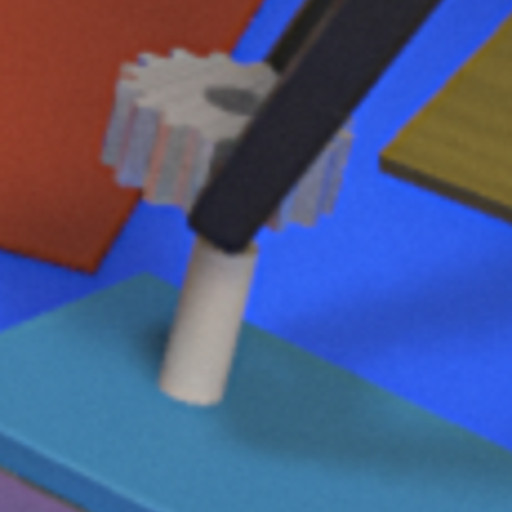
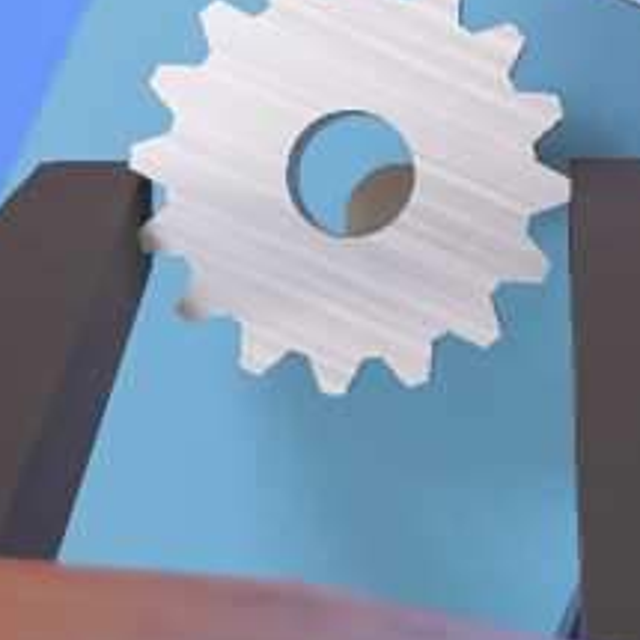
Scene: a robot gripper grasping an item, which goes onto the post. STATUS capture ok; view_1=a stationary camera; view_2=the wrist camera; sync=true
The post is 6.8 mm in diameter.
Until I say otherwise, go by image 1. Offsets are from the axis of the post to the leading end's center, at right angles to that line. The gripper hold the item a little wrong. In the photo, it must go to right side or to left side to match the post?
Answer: Right side

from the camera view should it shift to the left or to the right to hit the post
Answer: to the right

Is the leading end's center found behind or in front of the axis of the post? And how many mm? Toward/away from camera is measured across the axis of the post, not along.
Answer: 2 mm in front

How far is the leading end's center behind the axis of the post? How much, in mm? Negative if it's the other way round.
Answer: -2
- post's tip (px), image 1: (227, 241)
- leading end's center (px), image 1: (218, 178)
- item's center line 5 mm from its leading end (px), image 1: (229, 133)
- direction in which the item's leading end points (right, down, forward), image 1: [-0.24, 0.89, 0.39]
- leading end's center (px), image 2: (359, 176)
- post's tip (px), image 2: (400, 218)
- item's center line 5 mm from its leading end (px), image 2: (354, 175)
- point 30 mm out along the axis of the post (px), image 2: (372, 215)
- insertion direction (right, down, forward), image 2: [-0.02, 0.05, 1.00]
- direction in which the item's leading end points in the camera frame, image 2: [-0.02, 0.05, 1.00]
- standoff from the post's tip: 7 mm
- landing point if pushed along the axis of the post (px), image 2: (367, 179)
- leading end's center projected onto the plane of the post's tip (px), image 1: (201, 242)
